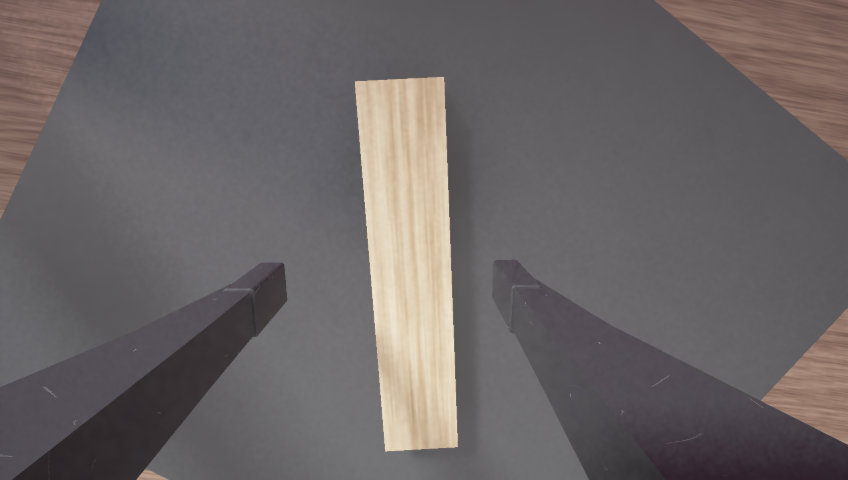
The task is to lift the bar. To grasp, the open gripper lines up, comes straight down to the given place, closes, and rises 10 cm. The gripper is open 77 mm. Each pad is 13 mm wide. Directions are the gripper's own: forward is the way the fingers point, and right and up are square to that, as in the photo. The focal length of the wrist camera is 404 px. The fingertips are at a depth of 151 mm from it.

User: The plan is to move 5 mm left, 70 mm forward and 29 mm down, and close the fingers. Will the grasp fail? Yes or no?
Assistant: No

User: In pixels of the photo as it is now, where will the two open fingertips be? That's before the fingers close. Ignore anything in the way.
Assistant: (319, 291) and (457, 289)

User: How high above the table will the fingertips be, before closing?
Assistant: 9 mm

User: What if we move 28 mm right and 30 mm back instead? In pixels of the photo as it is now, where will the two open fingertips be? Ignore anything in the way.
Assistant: (348, 313) and (602, 309)

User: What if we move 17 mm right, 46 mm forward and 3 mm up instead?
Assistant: (351, 246) and (509, 244)

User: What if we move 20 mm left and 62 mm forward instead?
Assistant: (285, 244) and (433, 243)

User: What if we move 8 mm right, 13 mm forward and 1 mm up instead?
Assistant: (315, 270) and (505, 268)
